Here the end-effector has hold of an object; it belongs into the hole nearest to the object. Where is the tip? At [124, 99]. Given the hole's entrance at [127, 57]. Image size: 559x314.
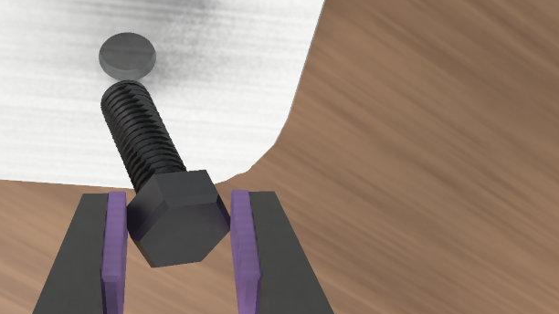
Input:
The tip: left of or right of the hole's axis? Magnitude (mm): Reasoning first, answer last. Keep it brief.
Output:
Tip at [124, 99], hole at [127, 57]
Gap along the axis ≈ 4.3 mm
Pushed straight in, it lands at [123, 83]
Its miss has a component of 4.4 px left
Scale that way ≈ 6.35 px/mm
Offset = 4.4 / 6.35 = 0.7 mm
Answer: left, 0.7 mm
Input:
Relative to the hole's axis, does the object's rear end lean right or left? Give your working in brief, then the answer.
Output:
Tip at [124, 99]
30 mm back along its center line: [185, 233]
If it were straight, that would be at [128, 239]
The difference has a component of 57.4 px right
At about 7.78 px/mm, that's 57.4 / 7.78 = 7.4 mm
Its rear end leans asin(7.4 / 30) = 14° that way, so its tip points left
Answer: right
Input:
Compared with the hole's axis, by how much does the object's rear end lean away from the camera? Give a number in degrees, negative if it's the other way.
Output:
1
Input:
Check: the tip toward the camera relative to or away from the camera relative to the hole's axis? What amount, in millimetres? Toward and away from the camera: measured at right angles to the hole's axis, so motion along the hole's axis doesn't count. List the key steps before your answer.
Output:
Tip at [124, 99], hole at [127, 57]
Gap along the axis ≈ 4.3 mm
Pushed straight in, it lands at [123, 83]
Its miss has a component of 26.3 px away from the camera
Scale that way ≈ 5.32 px/mm
Offset = 26.3 / 5.32 = 4.9 mm
Answer: away, 4.9 mm
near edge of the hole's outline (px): [126, 32]
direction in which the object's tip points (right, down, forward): [-0.30, -0.66, 0.69]
